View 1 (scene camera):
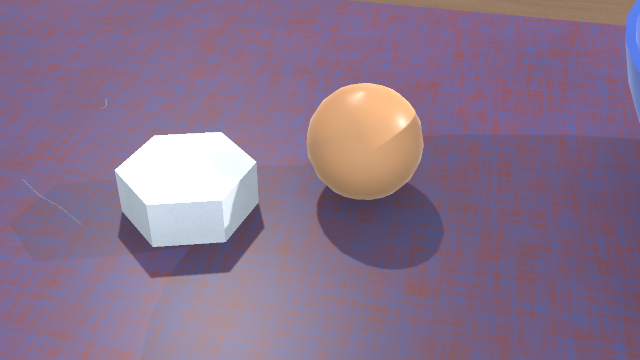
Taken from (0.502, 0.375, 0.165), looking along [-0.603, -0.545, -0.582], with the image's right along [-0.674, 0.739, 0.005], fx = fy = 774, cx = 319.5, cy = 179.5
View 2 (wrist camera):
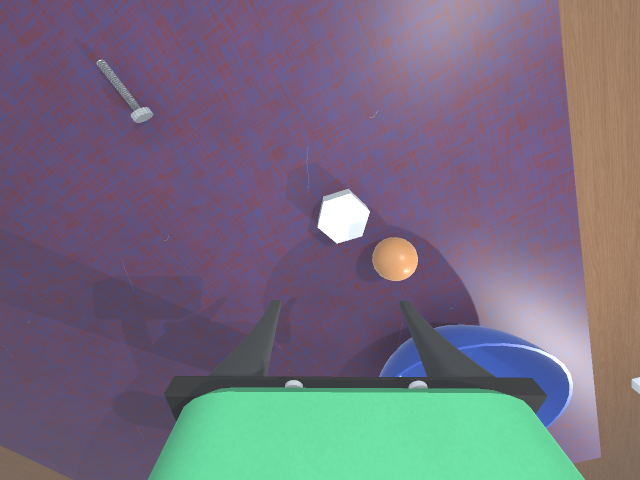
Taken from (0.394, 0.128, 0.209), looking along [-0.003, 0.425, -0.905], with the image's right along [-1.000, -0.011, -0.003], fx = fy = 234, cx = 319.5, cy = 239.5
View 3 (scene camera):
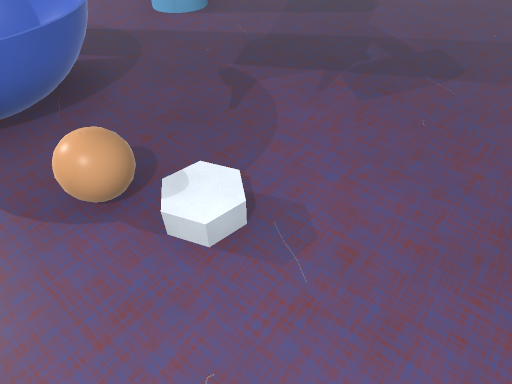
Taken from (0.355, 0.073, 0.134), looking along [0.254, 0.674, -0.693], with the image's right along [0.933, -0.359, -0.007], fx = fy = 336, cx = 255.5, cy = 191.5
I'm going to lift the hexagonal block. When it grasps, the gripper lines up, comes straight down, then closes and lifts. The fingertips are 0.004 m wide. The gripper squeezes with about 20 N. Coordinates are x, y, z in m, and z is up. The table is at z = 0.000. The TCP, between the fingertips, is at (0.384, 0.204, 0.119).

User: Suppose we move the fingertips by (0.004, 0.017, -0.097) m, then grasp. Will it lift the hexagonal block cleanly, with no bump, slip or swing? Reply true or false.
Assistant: false

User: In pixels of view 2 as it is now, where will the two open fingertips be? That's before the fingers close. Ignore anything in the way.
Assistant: (294, 245) and (358, 246)

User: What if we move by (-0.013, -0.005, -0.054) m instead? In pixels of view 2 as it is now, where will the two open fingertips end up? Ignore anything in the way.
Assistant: (311, 244) and (395, 245)

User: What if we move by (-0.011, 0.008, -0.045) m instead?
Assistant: (308, 268) and (394, 268)

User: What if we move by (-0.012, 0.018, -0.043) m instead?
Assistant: (309, 282) and (393, 282)

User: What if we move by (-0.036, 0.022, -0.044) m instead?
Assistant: (343, 286) and (426, 287)
